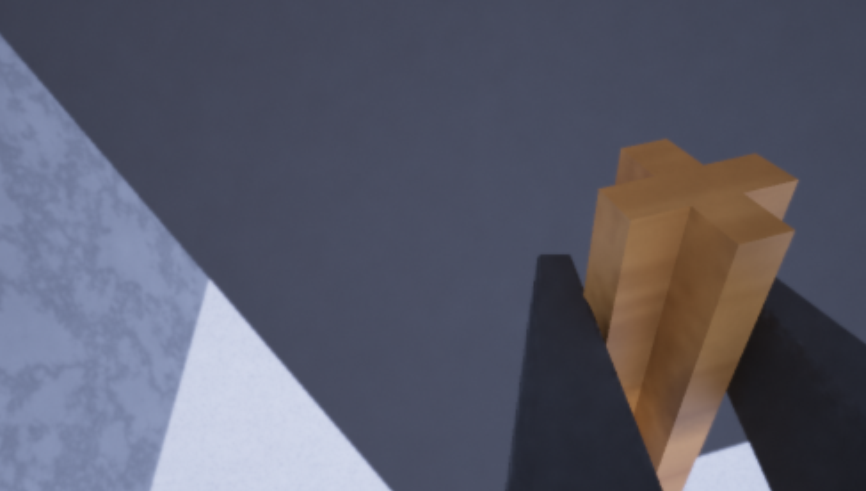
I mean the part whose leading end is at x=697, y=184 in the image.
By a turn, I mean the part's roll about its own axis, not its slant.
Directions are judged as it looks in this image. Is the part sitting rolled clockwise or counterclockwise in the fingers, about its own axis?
Counterclockwise
